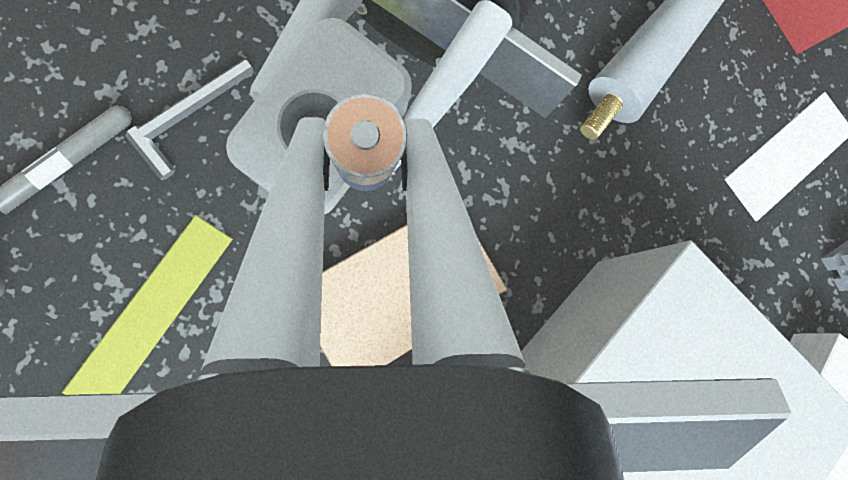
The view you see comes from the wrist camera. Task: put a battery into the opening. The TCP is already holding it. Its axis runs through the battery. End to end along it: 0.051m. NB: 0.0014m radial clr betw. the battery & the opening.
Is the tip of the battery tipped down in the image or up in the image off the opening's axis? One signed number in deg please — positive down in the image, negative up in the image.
-1

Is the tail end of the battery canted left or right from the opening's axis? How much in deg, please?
right, 1°

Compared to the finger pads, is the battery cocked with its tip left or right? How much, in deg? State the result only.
0°

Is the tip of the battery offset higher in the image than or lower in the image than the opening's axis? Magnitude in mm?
lower, 9.1 mm

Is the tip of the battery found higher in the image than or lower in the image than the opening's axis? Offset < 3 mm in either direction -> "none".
lower

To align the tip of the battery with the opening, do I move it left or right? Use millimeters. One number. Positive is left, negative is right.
12.7

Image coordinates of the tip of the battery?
(365, 161)

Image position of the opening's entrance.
(314, 126)

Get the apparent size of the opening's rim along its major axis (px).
69 px

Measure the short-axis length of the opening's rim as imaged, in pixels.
68 px

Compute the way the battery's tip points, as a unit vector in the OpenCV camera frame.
[-0.09, -0.03, 1.00]

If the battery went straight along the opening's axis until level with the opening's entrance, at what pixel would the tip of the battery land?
(365, 163)
